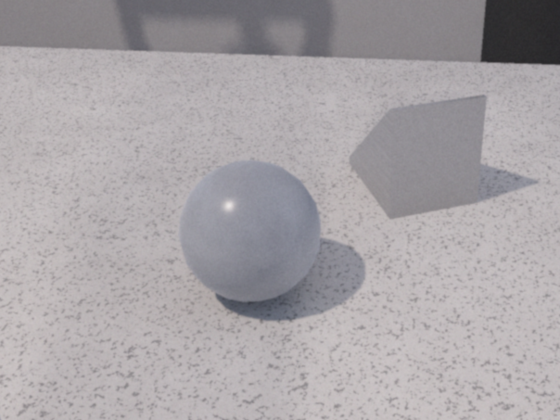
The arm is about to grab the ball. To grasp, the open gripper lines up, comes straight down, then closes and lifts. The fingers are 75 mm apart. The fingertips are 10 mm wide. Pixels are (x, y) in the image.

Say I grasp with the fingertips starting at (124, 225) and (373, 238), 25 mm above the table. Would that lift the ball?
Yes
